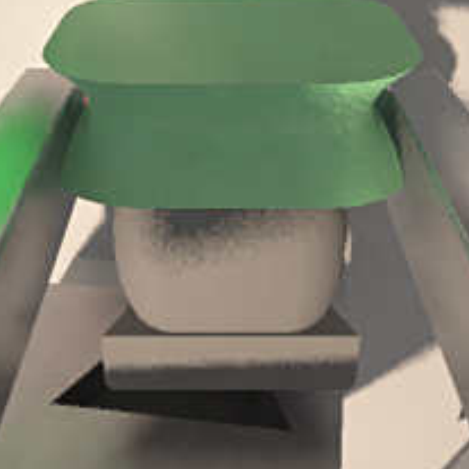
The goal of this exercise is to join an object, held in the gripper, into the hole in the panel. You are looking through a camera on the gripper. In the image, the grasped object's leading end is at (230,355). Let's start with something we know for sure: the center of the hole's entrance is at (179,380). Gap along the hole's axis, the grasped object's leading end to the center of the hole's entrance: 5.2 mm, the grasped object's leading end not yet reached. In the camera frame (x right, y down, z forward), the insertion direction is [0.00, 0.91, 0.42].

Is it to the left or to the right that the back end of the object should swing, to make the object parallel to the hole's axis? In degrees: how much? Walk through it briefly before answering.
Leading end at (230,355)
50 mm back along its center line: (231,32)
If it were straight, that would be at (231,32)
The difference has a component of 0.0 px to the right
At about 8.11 px/mm, that's 0.0 / 8.11 = 0.0 mm
Its back end leans asin(0.0 / 50) = 0° that way
Final answer: 0°
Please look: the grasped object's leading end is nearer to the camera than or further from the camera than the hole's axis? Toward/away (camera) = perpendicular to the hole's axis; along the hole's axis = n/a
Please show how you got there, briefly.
Leading end at (230,355), hole at (179,380)
Gap along the axis ≈ 5.2 mm
Pushed straight in, it lands at (230,383)
Its miss has a component of 4.0 px nearer to the camera
Scale that way ≈ 4.55 px/mm
Offset = 4.0 / 4.55 = 0.9 mm
Final answer: Nearer
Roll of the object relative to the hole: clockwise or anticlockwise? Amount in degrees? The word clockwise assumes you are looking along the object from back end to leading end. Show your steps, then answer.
Across its leading end, its midline runs from (121,355) to (338,355)
Matched to the hole, that would run from (124,344) to (339,366)
So it's rolled about 9° anticlockwise
Final answer: 9° anticlockwise
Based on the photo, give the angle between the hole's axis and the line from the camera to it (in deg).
49
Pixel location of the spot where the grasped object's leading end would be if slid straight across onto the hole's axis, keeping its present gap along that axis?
(178,352)
